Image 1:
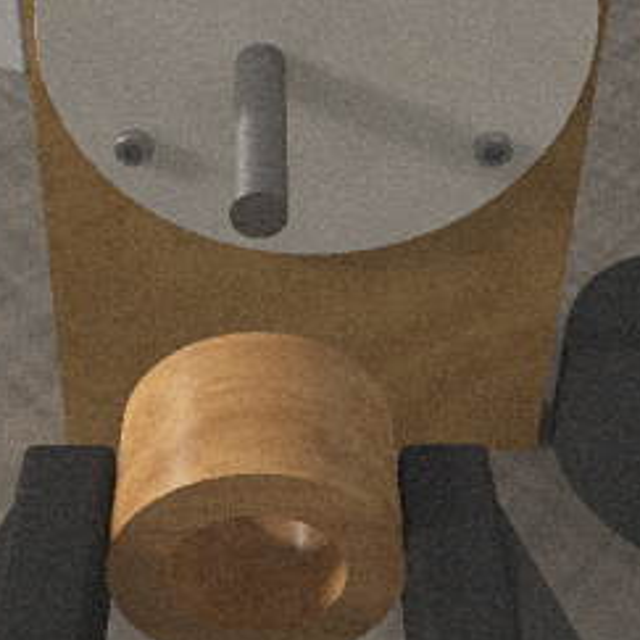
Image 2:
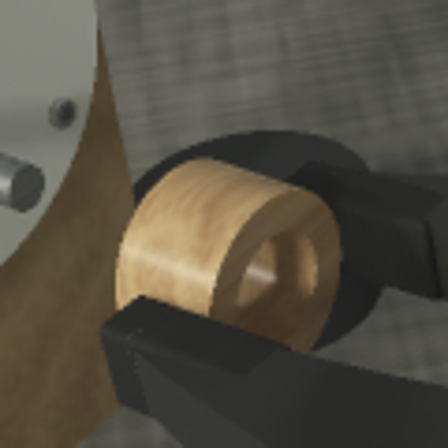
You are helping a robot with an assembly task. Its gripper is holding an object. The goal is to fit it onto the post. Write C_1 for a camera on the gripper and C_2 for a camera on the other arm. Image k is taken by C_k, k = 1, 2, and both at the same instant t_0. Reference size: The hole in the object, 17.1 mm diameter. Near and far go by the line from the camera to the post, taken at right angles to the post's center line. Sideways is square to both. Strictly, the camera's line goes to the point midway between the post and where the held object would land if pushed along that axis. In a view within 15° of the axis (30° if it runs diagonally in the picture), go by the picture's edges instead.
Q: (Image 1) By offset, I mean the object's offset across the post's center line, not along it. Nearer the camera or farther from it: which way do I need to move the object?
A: Nearer the camera.

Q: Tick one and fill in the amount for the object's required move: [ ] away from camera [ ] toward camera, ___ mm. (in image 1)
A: Toward camera, 1 mm

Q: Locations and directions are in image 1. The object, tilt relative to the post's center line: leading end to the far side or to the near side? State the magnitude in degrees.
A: 0°
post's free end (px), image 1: (259, 215)
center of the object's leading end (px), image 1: (257, 428)
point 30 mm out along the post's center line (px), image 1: (257, 394)
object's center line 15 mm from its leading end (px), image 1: (256, 550)
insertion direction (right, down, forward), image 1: [-0.02, -0.51, 0.86]
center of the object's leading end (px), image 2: (184, 253)
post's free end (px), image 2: (26, 188)
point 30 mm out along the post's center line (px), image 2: (163, 241)
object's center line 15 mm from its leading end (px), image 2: (262, 284)
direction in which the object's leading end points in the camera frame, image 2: [-0.76, -0.15, 0.63]
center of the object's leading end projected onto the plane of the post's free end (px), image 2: (28, 192)
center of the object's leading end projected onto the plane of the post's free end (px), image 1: (259, 220)
